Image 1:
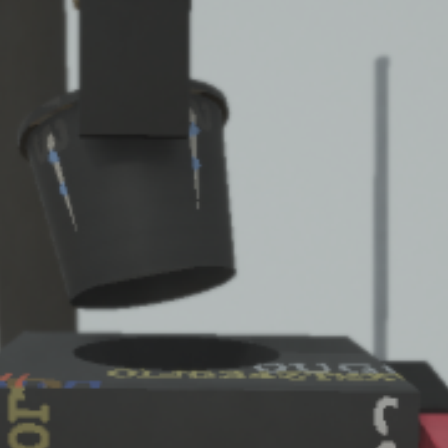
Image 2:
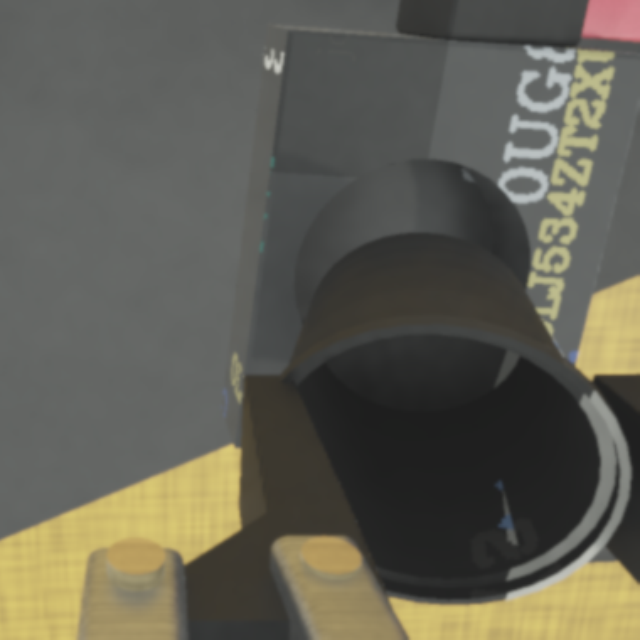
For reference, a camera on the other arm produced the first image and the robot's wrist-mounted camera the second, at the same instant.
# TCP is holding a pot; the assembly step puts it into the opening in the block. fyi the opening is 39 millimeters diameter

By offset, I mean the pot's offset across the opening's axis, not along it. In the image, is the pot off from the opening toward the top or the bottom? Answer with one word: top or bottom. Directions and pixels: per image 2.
bottom
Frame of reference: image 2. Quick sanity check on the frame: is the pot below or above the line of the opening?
Below
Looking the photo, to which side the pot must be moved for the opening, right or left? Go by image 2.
Right
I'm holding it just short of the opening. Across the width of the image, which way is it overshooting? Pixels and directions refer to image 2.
To the left.
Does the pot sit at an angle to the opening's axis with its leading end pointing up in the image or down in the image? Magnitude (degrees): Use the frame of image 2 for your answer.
Up, 10°
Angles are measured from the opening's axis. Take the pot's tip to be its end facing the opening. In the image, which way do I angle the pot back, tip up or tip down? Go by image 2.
Tip down
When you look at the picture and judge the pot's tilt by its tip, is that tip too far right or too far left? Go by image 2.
The tip is too far right.
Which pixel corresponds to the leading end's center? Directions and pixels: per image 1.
(153, 289)
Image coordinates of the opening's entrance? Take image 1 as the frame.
(176, 351)
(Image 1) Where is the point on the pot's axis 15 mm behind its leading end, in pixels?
(140, 214)
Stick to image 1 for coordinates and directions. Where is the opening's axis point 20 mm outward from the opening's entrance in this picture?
(177, 245)
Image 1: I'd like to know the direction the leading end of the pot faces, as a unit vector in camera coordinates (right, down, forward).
[0.18, 0.96, -0.20]
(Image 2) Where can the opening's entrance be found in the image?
(412, 275)
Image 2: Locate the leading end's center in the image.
(416, 326)
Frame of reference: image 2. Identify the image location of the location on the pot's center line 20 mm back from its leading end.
(423, 405)
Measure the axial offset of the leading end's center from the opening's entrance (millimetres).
11.5 mm
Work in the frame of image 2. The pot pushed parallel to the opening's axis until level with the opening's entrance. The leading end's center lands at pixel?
(390, 300)
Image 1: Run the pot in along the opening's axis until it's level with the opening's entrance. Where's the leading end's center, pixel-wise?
(153, 349)
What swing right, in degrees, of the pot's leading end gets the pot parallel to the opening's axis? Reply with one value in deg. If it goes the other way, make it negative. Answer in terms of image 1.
-11
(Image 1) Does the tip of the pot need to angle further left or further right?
Further left
